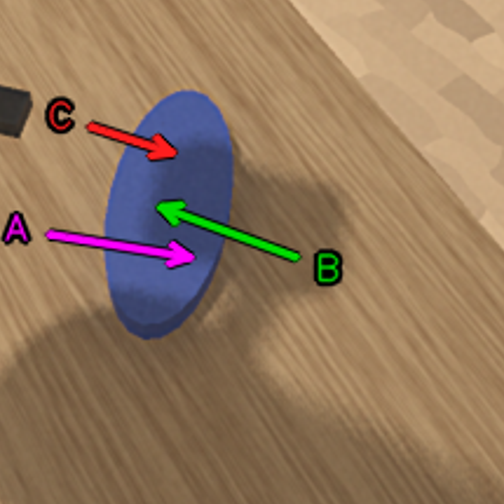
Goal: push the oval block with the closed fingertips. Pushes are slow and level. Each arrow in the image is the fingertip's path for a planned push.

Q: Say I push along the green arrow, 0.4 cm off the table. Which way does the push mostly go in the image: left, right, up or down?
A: left

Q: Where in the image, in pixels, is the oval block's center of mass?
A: (169, 208)

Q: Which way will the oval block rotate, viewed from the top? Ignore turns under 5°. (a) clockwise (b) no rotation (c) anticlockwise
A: b
